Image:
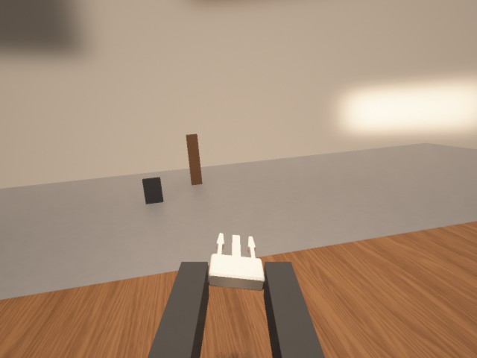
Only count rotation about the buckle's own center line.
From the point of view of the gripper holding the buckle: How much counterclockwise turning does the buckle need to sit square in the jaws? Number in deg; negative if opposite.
7
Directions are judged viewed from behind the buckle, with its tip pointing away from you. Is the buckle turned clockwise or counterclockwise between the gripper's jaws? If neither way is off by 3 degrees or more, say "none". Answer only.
clockwise
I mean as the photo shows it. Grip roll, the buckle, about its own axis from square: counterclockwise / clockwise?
clockwise
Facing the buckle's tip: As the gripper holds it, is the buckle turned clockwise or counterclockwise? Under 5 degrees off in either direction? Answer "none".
counterclockwise
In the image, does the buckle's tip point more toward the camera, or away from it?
away
